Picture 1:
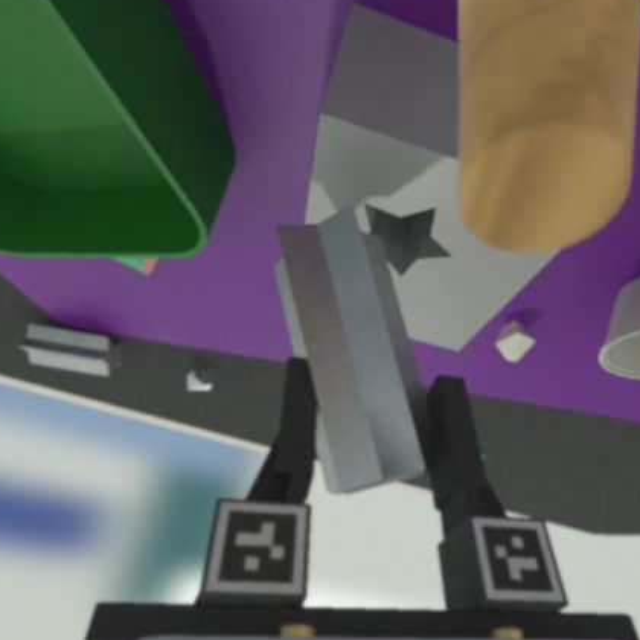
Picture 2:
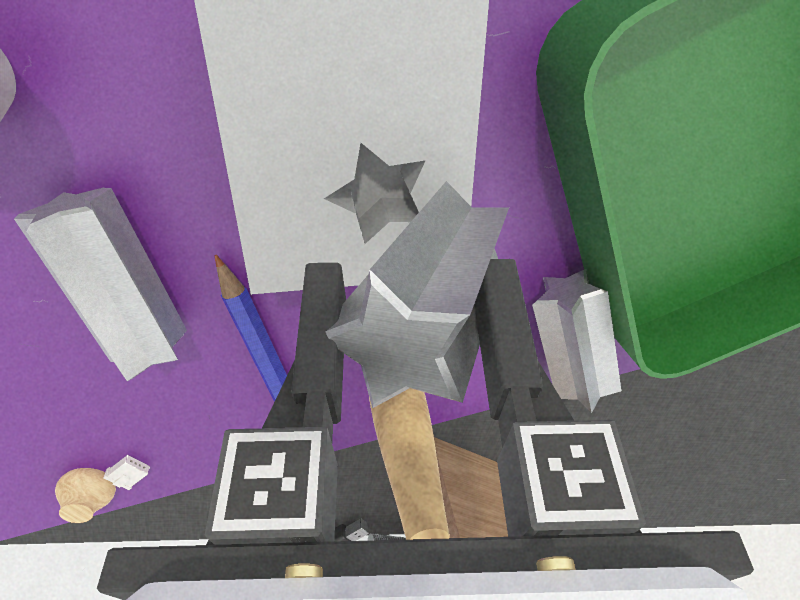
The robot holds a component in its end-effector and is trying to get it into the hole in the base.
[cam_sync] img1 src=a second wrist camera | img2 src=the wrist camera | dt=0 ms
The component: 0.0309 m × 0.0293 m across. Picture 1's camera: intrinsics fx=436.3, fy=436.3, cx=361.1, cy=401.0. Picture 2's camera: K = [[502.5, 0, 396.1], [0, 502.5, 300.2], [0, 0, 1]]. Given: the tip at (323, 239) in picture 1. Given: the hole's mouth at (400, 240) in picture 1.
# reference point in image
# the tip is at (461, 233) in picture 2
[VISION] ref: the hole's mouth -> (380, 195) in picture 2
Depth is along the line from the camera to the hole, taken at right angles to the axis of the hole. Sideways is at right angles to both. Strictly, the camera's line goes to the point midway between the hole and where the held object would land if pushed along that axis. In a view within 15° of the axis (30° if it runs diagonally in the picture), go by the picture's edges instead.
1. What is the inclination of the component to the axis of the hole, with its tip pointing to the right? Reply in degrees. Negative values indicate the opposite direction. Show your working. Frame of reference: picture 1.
Tip at (323, 239)
50 mm back along its center line: (369, 419)
If it were straight, that would be at (278, 413)
The difference has a component of 90.1 px to the right
At about 4.2 px/mm, that's 90.1 / 4.2 = 21.5 mm
Its tail end leans asin(21.5 / 50) = 25° that way, so its tip points to the left
So: -25
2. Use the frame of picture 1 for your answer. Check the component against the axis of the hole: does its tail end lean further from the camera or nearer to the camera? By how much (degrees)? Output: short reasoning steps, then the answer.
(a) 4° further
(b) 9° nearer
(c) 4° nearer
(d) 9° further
If it were straight, the component would be seen about 51° from end-on
It's seen about 60° from end-on
Its tail end leans 60 - 51 = 9° further from the camera, so its tip points nearer to the camera
So: d
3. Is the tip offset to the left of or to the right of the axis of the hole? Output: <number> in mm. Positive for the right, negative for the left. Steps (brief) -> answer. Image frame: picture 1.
Tip at (323, 239), hole at (400, 240)
Gap along the axis ≈ 13.9 mm
Pushed straight in, it lands at (333, 199)
Its miss has a component of 74.3 px to the left
Scale that way ≈ 3.45 px/mm
Offset = 74.3 / 3.45 = 21.5 mm
So: -21.5
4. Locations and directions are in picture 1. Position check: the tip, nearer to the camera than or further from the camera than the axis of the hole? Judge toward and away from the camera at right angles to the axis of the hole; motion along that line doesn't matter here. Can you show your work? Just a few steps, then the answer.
Picture 1: tip at (323, 239), hole at (400, 240)
Picture 2: tip at (461, 233), hole at (380, 195)
Let g be the gap along the axis, d the offset away from picture 1's camera, and s the offset to the right in picture 1
s ≈ -21.5 mm
In picture 1 it looks 2.9 mm out along the axis: 0.75 g + 0.65 d + 0.07 s = 2.9
In picture 2 it looks 18.1 mm out along the axis: 0.39 g - 0.9 d - 0.2 s = 18.1
Solving: g = 13.9 mm, d = -9.3 mm
So: Nearer
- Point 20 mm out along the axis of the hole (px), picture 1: (390, 296)
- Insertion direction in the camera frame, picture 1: [0.17, -0.92, 0.35]
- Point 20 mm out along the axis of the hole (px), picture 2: (389, 222)
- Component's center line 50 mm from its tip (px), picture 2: (417, 311)
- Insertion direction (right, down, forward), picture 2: [-0.16, -0.55, 0.82]
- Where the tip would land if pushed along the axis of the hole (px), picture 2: (449, 214)
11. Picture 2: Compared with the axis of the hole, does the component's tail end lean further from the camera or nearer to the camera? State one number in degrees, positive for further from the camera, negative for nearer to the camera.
-17
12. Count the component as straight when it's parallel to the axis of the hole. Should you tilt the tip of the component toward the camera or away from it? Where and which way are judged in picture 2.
toward
